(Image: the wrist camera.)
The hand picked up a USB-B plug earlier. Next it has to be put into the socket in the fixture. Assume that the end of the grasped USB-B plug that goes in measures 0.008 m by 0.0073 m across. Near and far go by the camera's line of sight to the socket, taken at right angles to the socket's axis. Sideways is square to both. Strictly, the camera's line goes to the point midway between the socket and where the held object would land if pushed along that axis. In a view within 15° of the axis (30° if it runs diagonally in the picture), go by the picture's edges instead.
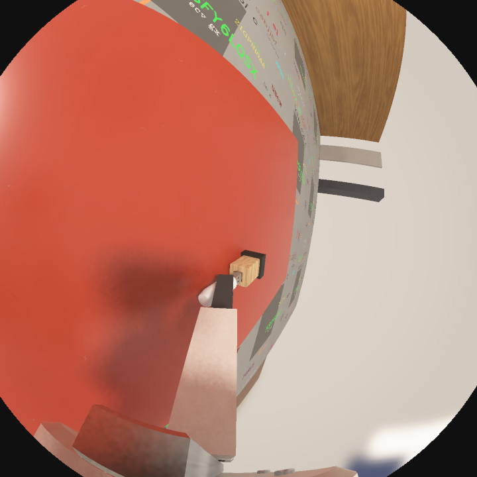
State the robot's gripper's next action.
It's lined up and straight, so guide it straight in.
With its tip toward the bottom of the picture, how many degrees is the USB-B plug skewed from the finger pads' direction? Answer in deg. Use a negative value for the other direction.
0
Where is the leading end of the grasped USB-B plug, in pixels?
x=237, y=276
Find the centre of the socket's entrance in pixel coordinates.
x=238, y=275
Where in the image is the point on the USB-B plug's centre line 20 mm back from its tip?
x=224, y=285
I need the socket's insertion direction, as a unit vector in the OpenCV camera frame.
[0.50, -0.21, 0.84]
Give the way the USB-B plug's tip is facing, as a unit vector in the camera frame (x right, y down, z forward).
[0.53, -0.20, 0.83]
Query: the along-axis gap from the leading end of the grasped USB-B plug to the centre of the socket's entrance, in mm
0
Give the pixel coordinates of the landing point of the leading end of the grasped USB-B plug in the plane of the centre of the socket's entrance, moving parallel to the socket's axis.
x=238, y=275
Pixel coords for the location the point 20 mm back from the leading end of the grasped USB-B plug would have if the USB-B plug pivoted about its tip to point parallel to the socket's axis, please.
x=225, y=285
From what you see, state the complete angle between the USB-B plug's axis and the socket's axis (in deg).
2
